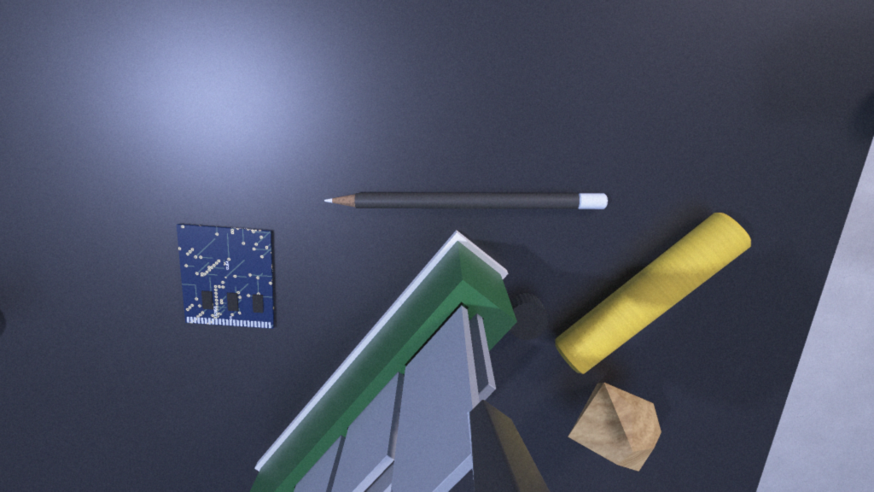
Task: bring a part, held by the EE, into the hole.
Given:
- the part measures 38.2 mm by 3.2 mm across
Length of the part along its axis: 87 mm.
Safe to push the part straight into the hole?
Yes. It's lined up and straight, so slide it straight in.
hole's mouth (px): (436, 336)
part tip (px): (435, 339)
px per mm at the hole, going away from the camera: 2.1
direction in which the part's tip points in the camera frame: [0.00, -0.31, 0.95]
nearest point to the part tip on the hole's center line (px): (436, 339)
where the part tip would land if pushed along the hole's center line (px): (435, 336)
